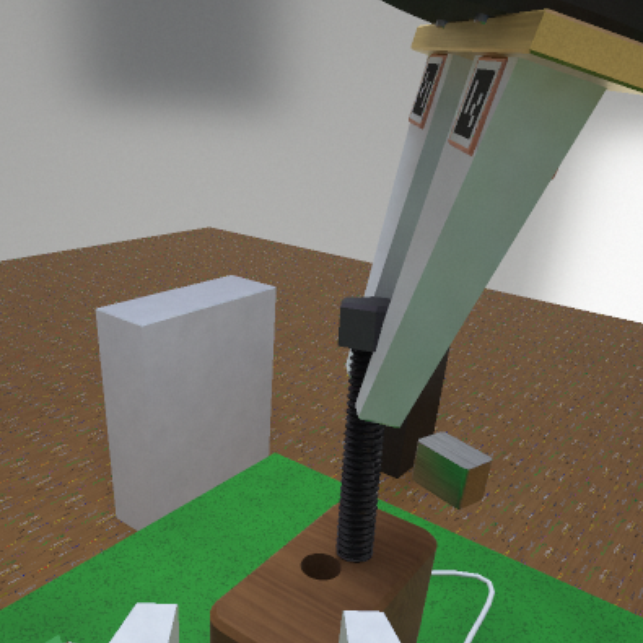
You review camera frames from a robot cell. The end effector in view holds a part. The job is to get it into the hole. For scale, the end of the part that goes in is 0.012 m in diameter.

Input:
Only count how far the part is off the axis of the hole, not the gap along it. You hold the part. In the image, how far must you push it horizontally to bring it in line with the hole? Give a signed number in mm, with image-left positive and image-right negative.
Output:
+9.8 mm
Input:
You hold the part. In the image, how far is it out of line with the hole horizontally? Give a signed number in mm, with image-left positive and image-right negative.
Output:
-9.8 mm
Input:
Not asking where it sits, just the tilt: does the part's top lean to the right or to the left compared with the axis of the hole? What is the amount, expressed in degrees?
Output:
2° left
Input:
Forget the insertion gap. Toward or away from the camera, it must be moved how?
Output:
Toward the camera
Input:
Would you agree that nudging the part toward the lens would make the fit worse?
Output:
No
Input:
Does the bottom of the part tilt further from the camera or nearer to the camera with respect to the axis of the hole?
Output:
nearer
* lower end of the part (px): (354, 553)
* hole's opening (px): (320, 566)
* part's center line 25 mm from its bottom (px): (360, 481)
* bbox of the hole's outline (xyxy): [300, 553, 341, 580]
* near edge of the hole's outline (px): (318, 579)
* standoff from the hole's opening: 0.9 mm
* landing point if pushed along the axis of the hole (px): (353, 556)
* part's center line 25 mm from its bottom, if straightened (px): (362, 487)
